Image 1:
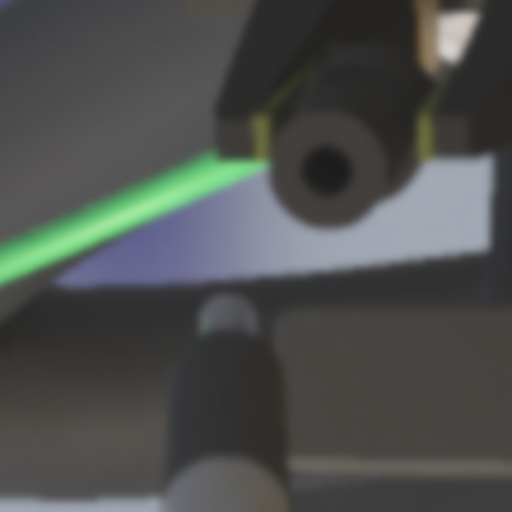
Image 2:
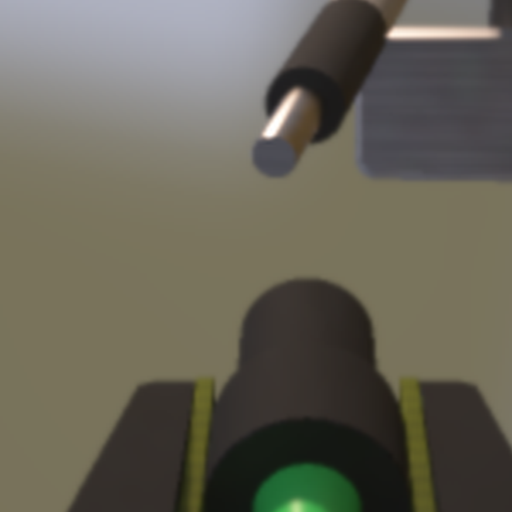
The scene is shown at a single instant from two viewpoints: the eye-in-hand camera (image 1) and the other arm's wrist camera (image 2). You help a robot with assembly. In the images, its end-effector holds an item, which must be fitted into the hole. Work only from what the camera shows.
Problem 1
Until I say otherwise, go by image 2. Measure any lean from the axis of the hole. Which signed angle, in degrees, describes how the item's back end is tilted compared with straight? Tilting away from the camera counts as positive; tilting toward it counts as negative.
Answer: -3°

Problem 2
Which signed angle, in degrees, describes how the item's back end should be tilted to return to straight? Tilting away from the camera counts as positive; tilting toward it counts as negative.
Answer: +3°

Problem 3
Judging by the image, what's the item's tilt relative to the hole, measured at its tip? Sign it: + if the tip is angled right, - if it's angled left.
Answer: -12°

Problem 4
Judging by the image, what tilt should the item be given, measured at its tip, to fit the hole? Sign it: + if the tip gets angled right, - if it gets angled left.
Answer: 12°

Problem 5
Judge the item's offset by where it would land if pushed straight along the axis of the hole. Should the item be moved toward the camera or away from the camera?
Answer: away from the camera

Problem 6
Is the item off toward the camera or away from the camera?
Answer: toward the camera

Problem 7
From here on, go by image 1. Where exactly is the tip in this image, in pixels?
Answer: (228, 320)

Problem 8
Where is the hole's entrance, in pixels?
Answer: (326, 171)

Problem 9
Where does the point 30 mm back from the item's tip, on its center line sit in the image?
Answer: (226, 467)

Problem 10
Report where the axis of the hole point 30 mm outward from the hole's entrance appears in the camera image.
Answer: (256, 258)

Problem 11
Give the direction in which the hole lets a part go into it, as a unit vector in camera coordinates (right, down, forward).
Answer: [0.19, -0.30, 0.93]

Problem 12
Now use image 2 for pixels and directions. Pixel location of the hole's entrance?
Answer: (307, 339)

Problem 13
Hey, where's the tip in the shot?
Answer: (273, 157)

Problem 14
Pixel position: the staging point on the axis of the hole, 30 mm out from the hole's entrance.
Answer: (307, 204)

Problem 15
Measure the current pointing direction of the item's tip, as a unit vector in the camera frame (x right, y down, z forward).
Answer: [-0.21, 0.41, -0.89]

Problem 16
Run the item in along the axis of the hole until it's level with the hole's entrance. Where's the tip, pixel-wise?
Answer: (267, 274)

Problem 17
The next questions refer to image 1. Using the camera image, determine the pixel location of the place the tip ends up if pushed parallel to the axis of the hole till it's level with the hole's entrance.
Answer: (295, 234)
